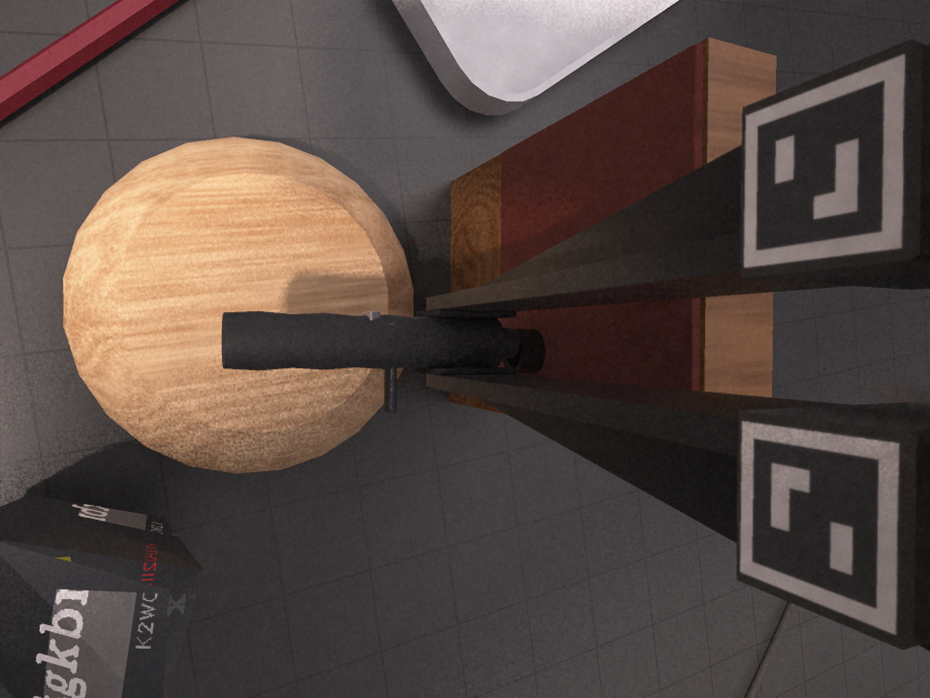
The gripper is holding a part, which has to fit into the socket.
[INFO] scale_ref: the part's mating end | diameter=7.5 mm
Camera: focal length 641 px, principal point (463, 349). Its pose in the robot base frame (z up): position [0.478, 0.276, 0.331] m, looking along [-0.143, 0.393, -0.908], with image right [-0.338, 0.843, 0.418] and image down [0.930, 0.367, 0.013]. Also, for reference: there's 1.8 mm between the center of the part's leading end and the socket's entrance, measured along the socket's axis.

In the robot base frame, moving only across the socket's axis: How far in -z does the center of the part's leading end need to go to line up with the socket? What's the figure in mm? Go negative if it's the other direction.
3

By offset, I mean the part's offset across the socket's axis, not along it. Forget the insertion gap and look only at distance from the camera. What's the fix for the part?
Move it away from the camera.

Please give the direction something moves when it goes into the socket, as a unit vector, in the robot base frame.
[-0.36, 0.93, 0.00]

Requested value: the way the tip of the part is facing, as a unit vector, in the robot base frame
[-0.36, 0.93, 0.00]

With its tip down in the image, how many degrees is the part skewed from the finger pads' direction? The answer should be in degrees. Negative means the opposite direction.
0
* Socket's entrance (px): (512, 351)
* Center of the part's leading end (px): (512, 342)
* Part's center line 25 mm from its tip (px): (419, 342)
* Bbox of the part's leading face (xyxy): [505, 328, 519, 357]
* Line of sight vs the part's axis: 61°
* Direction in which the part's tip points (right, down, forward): [0.91, 0.00, 0.42]
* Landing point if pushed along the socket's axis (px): (518, 342)
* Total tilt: 0°
